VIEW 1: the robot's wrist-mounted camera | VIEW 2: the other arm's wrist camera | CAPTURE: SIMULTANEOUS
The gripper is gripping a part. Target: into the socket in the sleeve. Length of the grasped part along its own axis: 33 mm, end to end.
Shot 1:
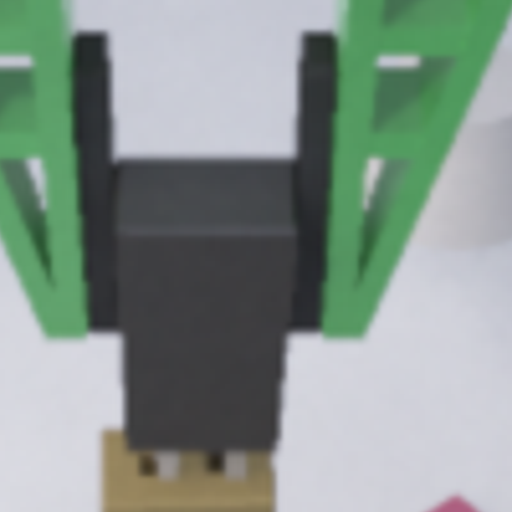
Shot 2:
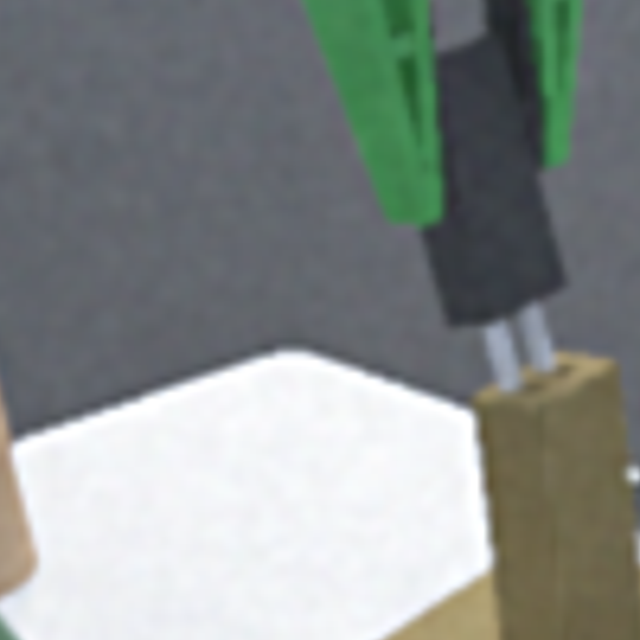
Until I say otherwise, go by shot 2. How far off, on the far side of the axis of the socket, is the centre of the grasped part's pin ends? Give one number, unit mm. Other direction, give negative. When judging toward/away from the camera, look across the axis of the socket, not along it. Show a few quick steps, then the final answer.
Shot 2: tip at (528, 377), socket at (545, 378)
Shot 1: tip at (201, 470), socket at (187, 461)
Let g be the gap along the axis, d the offset away from shot 2's camera, and s the offset to the right in shot 2
s ≈ -1.6 mm
In shot 2 it looks 0.3 mm out along the axis: 0.94 g + 0.35 d = 0.3
In shot 1 it looks 1.1 mm across the axis (right is positive): -0.77 d - 0.64 s = 1.1
Solving: g = 0.4 mm, d = -0.1 mm
Answer: -0.1
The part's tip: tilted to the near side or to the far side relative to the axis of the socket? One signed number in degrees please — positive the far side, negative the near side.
-6
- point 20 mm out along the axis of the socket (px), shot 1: (185, 268)
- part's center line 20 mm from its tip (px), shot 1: (204, 316)
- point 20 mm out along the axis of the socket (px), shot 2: (521, 181)
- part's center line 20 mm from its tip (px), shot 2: (473, 181)
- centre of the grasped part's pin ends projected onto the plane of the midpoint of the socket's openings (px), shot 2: (528, 380)
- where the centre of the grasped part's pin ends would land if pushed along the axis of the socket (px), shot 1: (201, 472)
